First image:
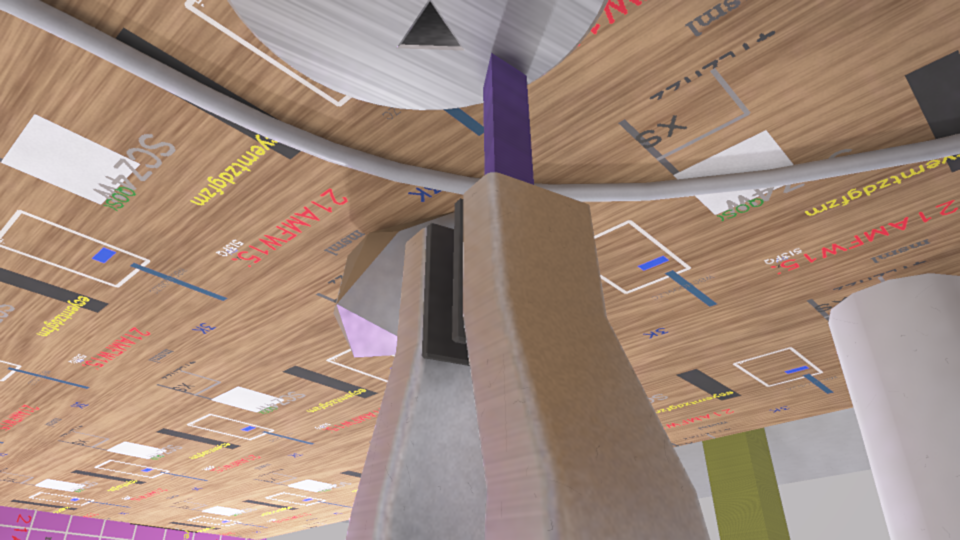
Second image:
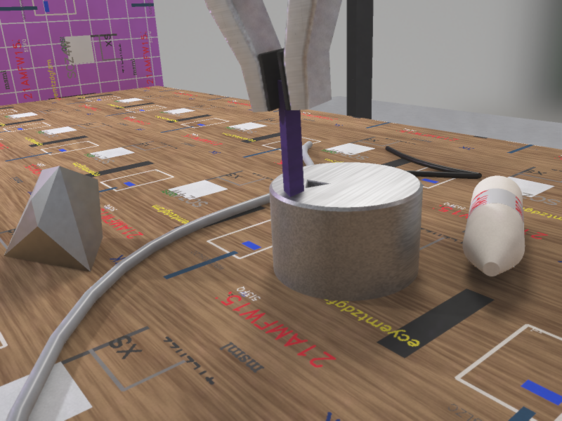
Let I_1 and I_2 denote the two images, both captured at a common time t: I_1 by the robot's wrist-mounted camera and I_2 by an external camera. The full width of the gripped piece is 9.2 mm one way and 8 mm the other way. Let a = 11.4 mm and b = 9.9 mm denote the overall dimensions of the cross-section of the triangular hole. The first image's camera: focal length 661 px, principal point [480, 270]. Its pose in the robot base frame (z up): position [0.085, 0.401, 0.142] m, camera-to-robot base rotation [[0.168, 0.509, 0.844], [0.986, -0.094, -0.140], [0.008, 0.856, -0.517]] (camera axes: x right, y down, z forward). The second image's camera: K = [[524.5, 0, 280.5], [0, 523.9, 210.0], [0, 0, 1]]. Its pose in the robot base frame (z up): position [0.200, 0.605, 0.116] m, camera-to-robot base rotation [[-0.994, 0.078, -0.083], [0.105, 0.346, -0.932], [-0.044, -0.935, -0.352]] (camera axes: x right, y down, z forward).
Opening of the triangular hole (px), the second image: [314, 183]

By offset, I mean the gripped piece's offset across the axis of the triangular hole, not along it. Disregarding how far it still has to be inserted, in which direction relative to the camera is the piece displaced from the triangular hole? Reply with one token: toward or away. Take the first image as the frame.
away

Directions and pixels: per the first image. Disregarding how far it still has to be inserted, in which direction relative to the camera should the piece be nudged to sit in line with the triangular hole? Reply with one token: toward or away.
toward
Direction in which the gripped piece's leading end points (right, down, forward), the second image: [0.06, 0.93, 0.35]
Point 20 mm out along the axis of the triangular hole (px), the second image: [313, 140]
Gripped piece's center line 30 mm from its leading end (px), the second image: [288, 124]
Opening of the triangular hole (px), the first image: [430, 33]
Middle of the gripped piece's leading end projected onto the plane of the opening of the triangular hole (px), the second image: [292, 193]

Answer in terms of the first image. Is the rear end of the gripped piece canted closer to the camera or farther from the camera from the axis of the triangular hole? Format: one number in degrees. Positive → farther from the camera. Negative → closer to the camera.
1
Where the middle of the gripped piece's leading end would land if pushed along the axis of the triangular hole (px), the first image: [500, 71]
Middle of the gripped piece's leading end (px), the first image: [500, 72]

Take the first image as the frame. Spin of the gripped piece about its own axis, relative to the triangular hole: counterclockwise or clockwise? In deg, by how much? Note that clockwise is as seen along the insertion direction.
Counterclockwise, 23°

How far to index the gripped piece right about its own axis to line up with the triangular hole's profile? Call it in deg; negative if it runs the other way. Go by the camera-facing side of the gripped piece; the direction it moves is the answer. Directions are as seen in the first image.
23
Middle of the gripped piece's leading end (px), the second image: [292, 192]
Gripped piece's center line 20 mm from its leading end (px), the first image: [503, 151]

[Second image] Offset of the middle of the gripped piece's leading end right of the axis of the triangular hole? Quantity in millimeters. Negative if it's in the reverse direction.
-9.7
